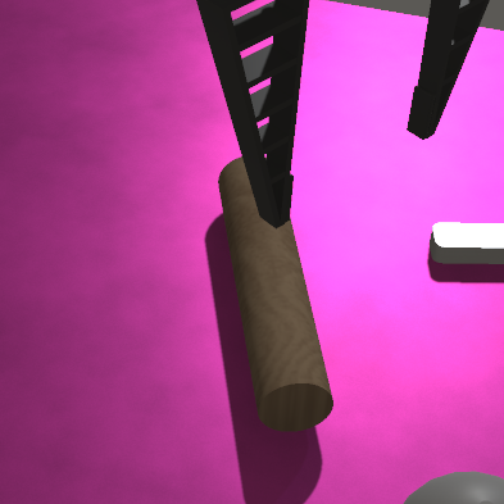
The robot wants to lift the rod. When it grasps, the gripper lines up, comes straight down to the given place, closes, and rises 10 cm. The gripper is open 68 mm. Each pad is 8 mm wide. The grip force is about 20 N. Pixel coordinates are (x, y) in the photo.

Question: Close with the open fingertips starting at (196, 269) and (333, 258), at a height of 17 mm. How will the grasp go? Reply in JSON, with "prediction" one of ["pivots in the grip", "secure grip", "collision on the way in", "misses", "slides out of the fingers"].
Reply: {"prediction": "secure grip"}
